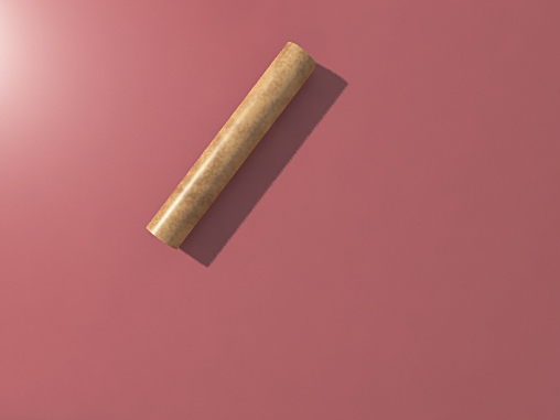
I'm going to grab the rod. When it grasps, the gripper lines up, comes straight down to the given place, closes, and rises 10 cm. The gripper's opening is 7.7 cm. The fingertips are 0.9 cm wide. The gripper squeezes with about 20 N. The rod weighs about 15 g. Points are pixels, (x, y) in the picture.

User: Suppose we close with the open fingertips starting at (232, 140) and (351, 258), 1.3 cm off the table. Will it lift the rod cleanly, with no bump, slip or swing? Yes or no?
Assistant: No
